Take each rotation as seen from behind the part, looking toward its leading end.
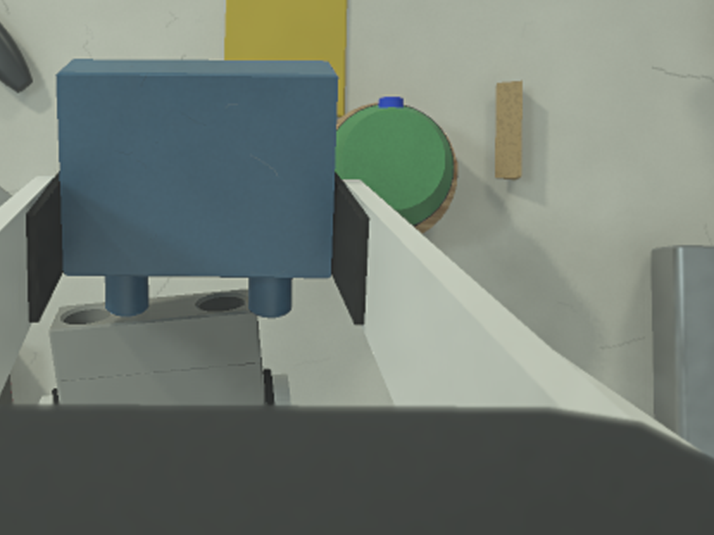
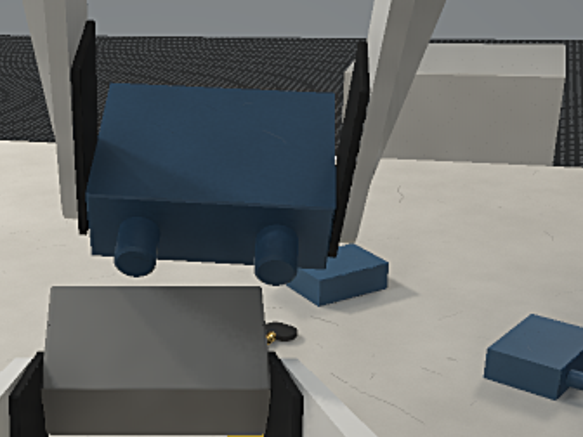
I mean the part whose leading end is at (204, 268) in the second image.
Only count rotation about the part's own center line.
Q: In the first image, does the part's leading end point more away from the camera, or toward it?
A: Away
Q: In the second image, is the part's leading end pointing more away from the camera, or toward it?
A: Toward
